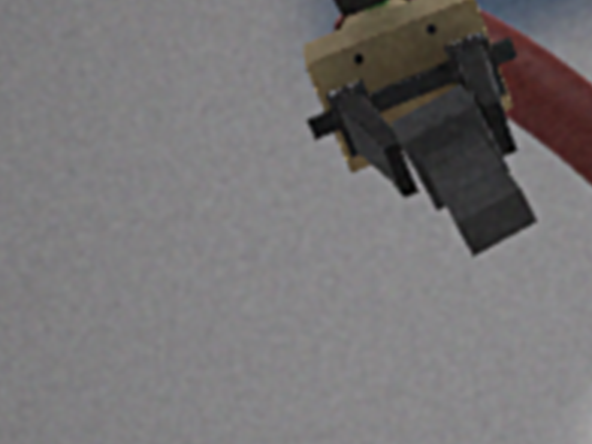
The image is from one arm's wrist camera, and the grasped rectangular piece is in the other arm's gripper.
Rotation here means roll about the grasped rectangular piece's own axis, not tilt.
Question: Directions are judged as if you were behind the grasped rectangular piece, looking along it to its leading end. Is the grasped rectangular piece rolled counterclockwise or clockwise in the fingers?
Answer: Clockwise
